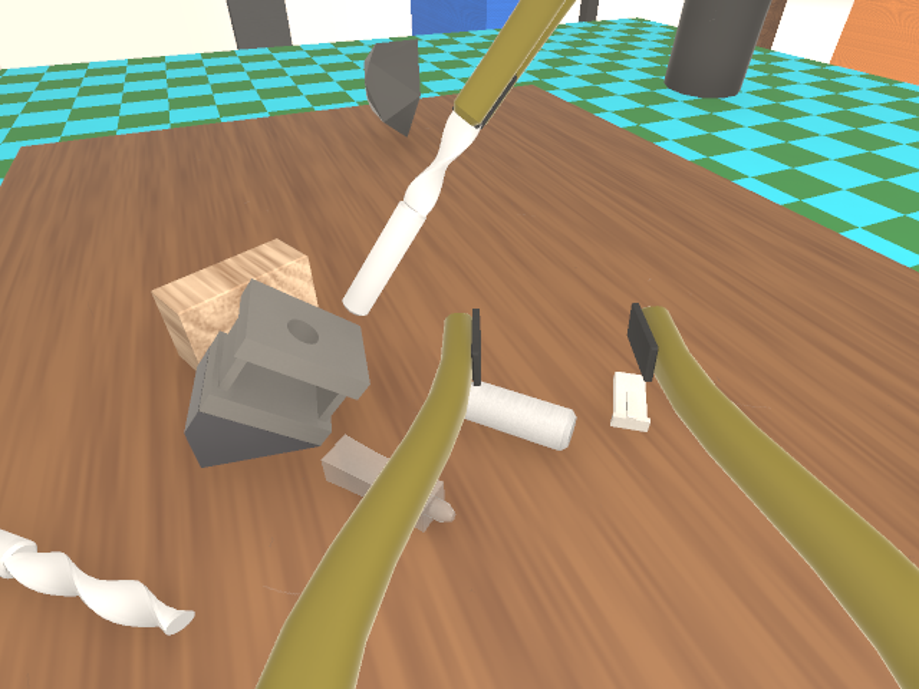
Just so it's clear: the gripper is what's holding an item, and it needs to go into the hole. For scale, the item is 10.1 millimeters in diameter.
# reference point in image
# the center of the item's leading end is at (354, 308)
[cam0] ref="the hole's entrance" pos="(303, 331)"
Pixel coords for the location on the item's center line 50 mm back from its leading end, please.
(426, 188)
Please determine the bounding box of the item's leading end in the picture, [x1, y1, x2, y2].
[343, 301, 364, 315]
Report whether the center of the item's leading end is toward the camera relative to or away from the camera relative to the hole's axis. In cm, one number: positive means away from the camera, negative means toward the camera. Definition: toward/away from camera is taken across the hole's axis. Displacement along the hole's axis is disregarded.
2.60
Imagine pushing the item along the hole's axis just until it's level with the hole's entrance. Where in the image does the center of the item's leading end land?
(348, 315)
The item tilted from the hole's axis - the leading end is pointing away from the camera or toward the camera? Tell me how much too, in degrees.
Toward, 1°
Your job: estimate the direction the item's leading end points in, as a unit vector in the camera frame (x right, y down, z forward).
[-0.54, 0.75, 0.38]
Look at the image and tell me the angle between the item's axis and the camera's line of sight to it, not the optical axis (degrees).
64°
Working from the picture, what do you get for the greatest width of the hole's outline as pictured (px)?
36 px
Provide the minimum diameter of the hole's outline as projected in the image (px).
18 px
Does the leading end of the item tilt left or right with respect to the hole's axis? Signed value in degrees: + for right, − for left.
5
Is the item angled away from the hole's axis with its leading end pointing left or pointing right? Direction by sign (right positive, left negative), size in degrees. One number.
5
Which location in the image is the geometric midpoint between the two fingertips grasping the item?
(466, 119)
